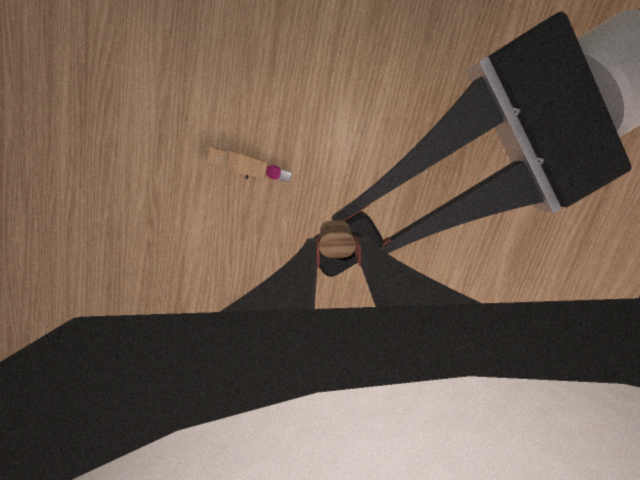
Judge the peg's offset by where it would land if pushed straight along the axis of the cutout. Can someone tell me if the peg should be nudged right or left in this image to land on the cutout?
It should be nudged right.

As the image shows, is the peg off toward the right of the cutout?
No

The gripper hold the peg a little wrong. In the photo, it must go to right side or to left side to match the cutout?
Right side

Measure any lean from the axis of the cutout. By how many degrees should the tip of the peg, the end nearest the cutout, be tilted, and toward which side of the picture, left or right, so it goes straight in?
2° to the left

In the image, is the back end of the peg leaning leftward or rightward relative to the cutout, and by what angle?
Leftward, 2°

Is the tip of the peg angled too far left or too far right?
Too far right

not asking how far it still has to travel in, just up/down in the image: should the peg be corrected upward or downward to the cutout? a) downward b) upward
a

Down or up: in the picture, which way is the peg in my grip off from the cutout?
up

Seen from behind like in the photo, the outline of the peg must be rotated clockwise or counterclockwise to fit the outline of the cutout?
counterclockwise

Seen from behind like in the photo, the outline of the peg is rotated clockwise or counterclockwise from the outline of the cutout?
clockwise

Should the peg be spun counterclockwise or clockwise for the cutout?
Counterclockwise
